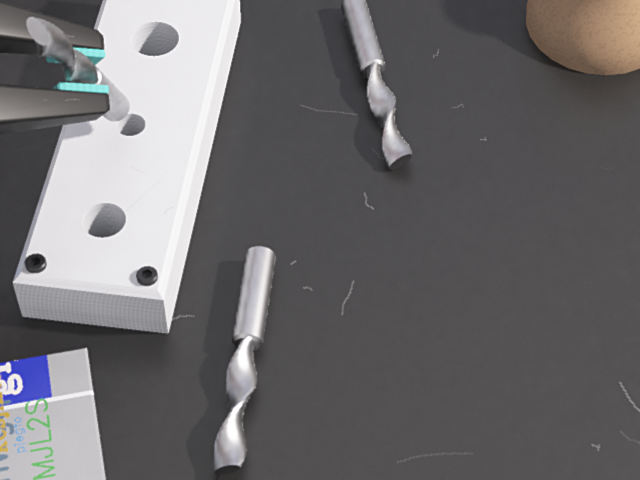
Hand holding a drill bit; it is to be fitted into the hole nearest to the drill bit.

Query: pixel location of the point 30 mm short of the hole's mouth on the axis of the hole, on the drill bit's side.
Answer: (120, 54)
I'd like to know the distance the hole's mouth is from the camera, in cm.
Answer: 42.3 cm
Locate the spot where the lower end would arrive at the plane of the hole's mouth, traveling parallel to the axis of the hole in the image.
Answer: (118, 126)
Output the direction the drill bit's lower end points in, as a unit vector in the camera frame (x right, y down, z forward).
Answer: [0.13, 0.17, 0.98]
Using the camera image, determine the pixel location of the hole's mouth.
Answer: (130, 124)
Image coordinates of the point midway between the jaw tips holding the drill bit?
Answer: (102, 75)
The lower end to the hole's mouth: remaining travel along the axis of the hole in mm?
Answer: 8.0 mm
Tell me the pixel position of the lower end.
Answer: (116, 108)
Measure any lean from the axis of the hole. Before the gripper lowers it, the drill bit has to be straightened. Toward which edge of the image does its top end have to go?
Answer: Right
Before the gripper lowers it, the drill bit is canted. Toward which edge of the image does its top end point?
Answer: Left
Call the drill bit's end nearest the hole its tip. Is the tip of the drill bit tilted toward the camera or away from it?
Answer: away
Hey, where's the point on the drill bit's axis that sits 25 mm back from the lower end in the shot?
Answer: (91, 84)
